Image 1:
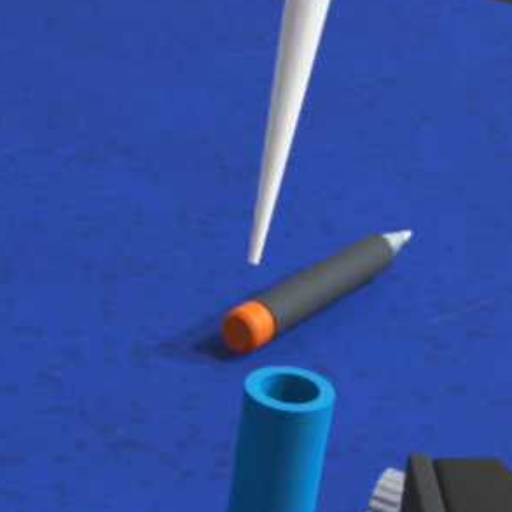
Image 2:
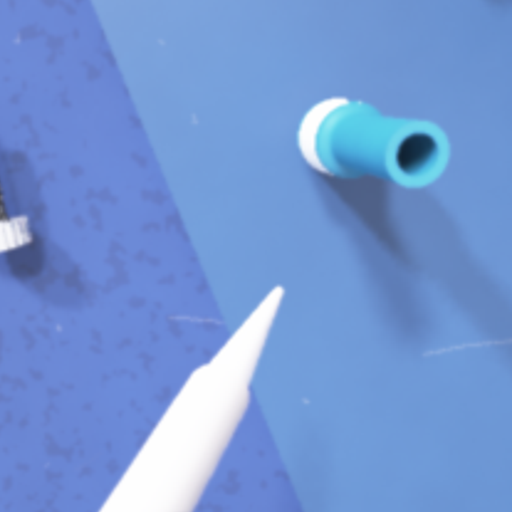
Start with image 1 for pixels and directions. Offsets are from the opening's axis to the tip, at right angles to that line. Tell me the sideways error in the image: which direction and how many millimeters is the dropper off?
Left, 7.5 mm
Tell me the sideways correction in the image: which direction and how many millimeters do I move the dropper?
Right, 7.5 mm
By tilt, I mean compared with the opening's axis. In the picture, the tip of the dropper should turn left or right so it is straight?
right
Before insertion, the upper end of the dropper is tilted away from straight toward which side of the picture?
Right
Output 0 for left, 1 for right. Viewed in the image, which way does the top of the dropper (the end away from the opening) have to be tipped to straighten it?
0
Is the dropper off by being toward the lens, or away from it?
Away from the lens, 33.7 mm.
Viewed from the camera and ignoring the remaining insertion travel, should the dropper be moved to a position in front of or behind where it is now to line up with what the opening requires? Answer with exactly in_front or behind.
in_front
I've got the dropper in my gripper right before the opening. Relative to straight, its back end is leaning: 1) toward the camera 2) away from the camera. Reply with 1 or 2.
2
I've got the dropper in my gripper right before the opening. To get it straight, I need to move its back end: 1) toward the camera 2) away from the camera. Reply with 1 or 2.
1
